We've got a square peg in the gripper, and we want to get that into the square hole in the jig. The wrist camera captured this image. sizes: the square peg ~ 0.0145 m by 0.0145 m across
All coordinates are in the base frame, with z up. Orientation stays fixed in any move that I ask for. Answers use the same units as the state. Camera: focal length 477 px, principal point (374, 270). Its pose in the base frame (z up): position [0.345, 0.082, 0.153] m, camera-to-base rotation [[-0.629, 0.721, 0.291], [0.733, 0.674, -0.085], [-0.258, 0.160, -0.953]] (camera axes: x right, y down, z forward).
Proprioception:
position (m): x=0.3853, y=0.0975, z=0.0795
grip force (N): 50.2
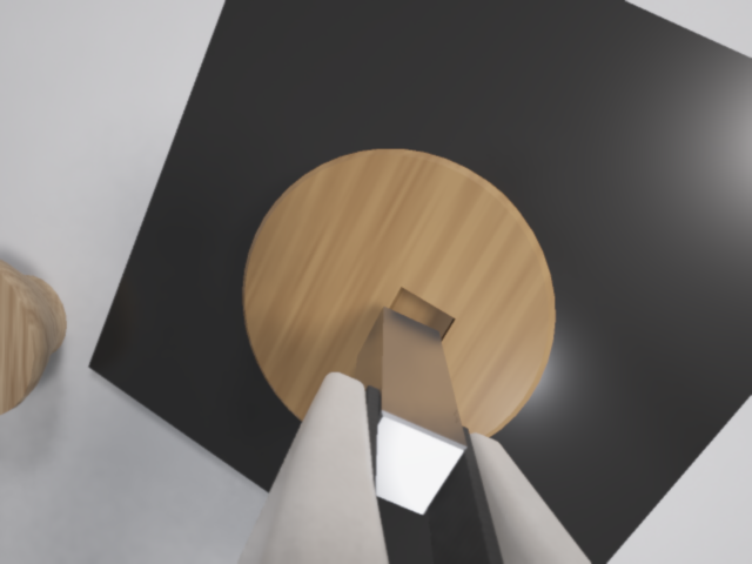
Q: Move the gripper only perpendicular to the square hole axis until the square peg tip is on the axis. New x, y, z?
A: x=0.3810, y=0.0980, z=0.0795
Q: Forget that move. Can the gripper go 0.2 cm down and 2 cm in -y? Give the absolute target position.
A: x=0.3853, y=0.0775, z=0.0775
